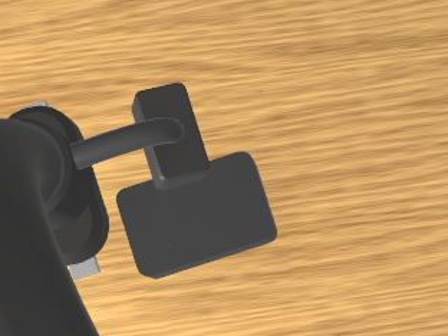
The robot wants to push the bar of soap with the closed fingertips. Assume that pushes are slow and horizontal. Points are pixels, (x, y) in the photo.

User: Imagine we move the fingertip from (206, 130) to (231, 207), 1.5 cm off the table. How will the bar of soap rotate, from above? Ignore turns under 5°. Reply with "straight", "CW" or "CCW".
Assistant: CW
